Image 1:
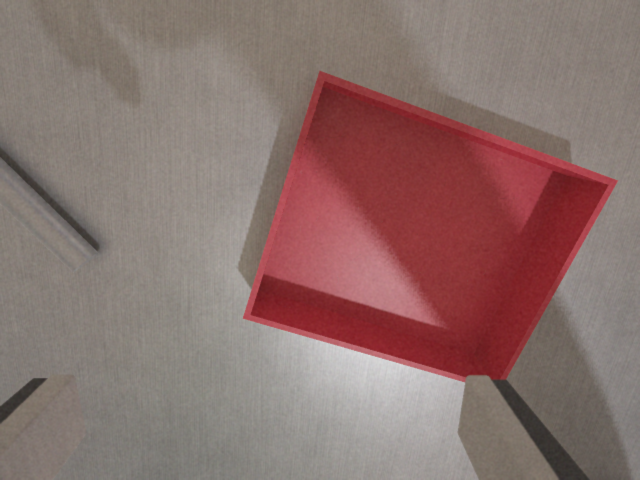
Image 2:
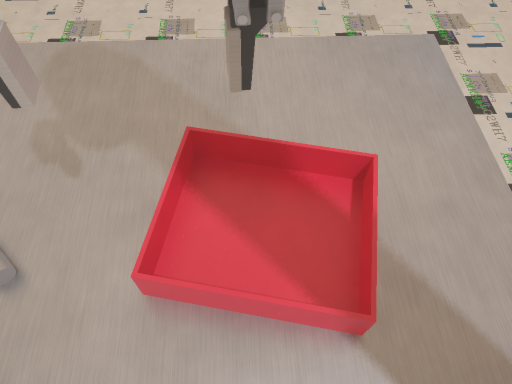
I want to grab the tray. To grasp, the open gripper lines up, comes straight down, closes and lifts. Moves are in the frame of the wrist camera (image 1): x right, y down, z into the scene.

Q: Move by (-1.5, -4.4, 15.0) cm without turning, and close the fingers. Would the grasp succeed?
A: Yes

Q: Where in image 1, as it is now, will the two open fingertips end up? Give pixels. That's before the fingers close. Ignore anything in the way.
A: (201, 239) and (354, 240)

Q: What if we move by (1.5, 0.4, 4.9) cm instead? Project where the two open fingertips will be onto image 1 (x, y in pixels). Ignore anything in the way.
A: (198, 359) and (453, 360)
